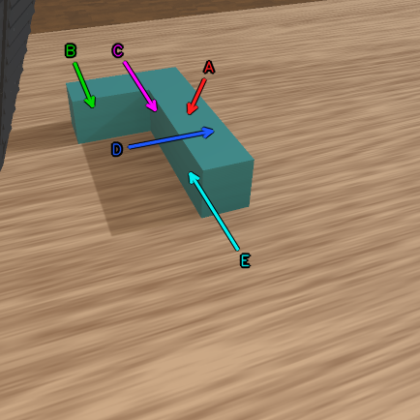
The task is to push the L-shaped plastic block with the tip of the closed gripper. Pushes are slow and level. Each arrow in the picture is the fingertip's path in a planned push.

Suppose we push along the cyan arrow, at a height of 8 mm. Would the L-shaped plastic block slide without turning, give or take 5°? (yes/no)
yes
